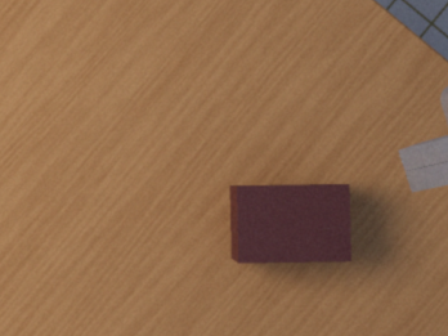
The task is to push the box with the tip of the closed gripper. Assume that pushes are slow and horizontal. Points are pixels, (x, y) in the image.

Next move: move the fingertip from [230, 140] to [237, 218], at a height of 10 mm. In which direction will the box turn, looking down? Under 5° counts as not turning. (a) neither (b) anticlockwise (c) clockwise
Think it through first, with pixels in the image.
In the image, it goes mostly down.
The center of mass is at [288, 222].
The push's line passes left of the center of mass.
Pushing down, left of the center of mass, turns it counterclockwise.
Answer: b
